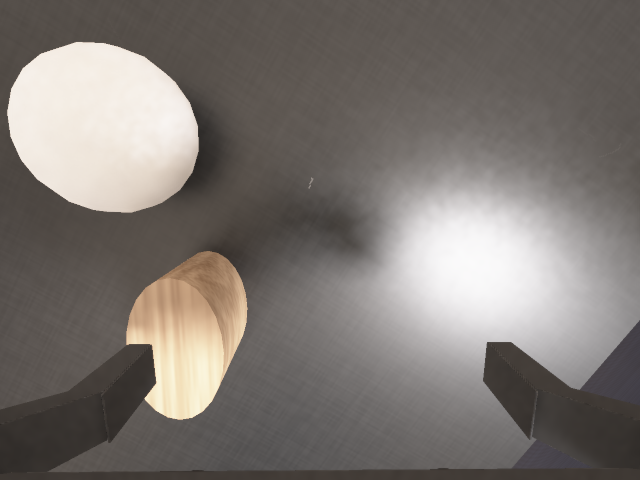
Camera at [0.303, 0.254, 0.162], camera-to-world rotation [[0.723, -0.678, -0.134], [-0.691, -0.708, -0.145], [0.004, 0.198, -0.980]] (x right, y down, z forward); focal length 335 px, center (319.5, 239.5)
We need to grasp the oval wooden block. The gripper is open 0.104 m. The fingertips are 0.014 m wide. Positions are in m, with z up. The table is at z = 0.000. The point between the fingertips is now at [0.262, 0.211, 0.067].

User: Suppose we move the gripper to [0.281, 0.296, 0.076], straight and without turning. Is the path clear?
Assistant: Yes
